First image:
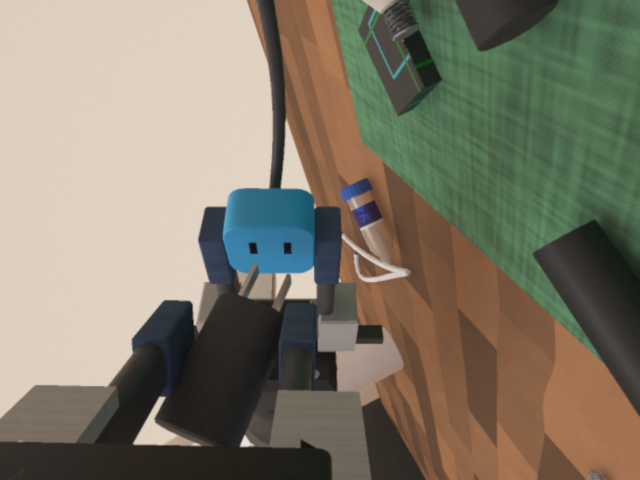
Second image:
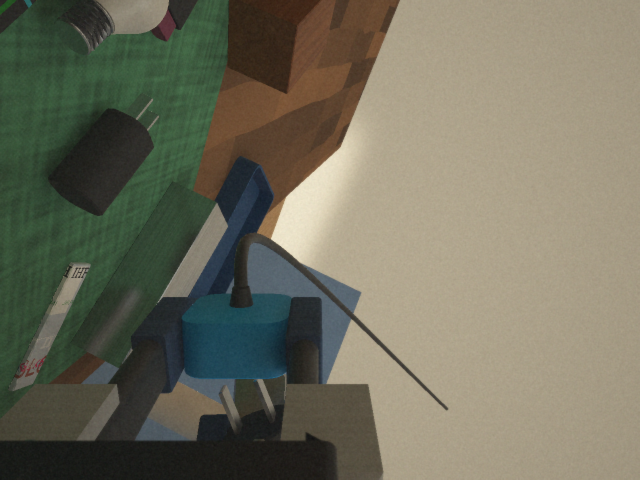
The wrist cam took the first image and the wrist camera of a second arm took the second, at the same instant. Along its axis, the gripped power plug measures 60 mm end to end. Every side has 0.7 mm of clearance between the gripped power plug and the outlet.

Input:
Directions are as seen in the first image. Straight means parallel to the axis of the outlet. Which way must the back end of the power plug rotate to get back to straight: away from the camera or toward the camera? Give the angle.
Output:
Toward the camera, 5.0°
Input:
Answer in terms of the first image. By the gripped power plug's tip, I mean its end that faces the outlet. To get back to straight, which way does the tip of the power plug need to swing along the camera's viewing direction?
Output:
Away from the camera
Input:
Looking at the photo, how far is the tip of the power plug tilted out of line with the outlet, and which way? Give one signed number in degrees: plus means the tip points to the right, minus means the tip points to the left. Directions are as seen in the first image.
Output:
19.9°
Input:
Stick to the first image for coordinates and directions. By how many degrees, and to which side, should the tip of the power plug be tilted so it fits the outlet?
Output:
19.9° to the left
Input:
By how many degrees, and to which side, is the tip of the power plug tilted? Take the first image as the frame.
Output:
19.9° to the right
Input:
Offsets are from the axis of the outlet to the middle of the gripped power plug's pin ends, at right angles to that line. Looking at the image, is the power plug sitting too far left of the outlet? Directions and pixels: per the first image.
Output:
No
